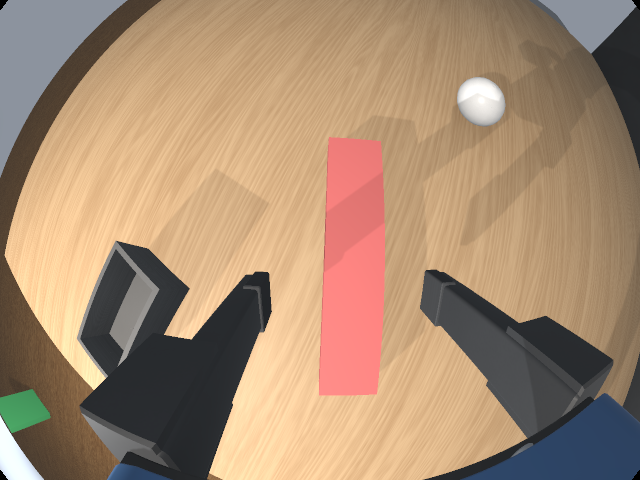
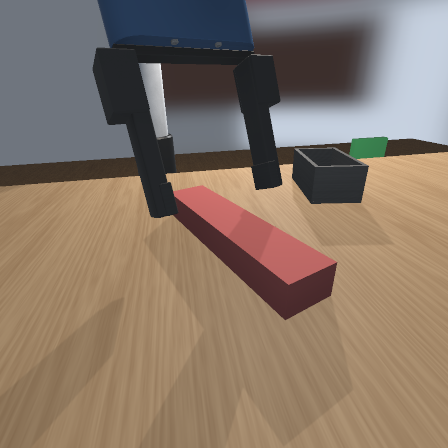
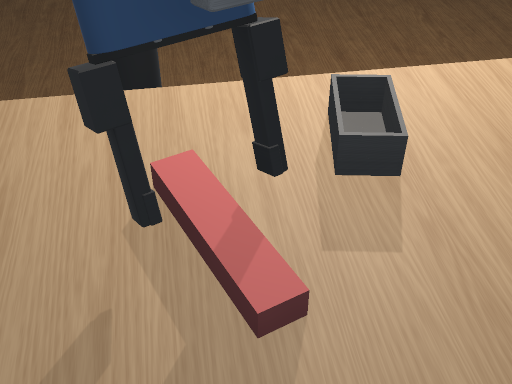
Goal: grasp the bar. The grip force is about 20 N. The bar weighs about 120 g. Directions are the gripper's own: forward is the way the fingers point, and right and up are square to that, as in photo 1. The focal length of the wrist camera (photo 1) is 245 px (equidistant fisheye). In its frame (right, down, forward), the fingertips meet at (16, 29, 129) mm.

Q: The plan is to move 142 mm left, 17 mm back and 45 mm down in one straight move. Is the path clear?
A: No

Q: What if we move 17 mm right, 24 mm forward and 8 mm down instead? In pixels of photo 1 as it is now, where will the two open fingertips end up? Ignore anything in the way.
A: (304, 289) and (428, 285)

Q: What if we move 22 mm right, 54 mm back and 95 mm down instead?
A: (313, 473) and (451, 453)
